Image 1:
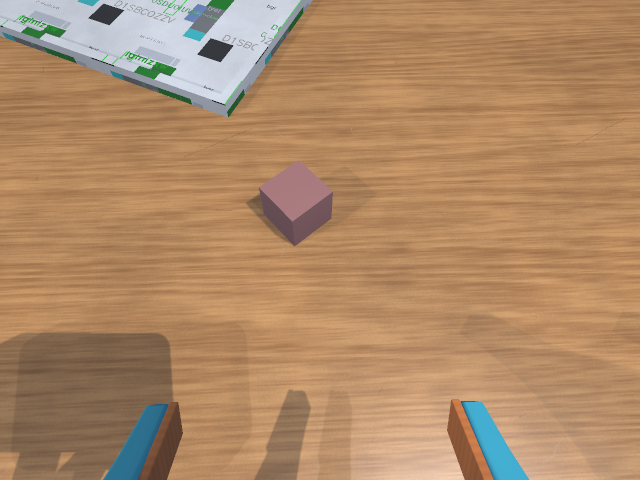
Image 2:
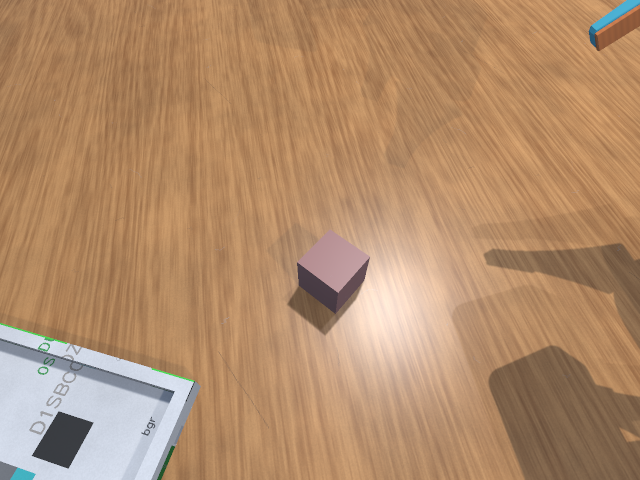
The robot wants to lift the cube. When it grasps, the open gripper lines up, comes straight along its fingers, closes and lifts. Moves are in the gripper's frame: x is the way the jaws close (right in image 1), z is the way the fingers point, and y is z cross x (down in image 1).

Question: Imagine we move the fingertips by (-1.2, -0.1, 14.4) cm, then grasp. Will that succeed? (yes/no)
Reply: no
